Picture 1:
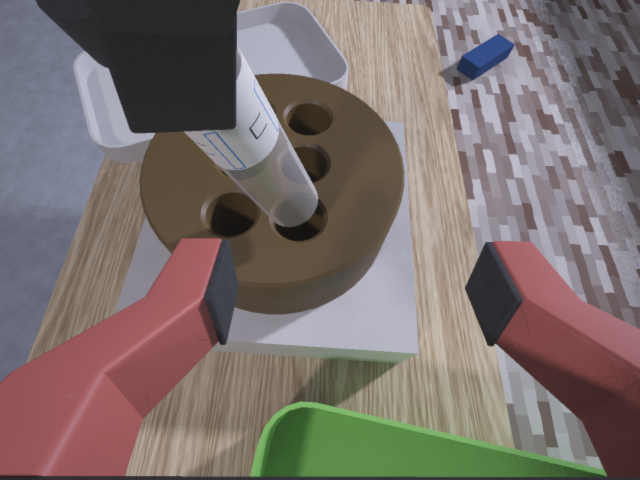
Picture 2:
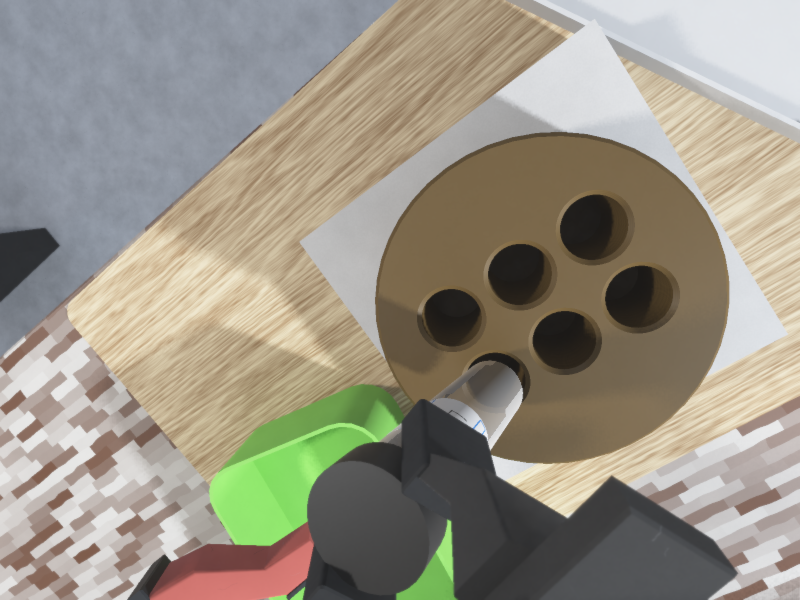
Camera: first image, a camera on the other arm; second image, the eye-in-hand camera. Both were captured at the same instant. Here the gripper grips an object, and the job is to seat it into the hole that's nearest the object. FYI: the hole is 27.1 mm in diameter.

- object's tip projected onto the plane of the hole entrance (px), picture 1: (293, 216)
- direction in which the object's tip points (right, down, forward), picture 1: [0.22, 0.30, 0.93]
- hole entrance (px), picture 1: (298, 216)
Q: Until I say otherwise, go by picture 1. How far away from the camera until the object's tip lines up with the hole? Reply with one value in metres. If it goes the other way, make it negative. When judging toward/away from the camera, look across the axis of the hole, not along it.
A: 0.000
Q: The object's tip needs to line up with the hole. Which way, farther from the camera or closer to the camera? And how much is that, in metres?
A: 0.000 m
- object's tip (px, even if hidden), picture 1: (292, 202)
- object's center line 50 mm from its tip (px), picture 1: (250, 146)
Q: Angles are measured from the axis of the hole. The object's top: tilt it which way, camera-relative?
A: Away from the camera.
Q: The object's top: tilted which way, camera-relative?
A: Toward the camera.
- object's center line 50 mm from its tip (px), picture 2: (455, 429)
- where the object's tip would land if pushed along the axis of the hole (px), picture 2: (491, 377)
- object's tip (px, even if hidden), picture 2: (492, 389)
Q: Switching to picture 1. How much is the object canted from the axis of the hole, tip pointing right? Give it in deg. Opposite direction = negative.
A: 16
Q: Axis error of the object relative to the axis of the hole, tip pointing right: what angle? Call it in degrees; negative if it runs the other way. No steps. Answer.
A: 16
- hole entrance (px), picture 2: (495, 382)
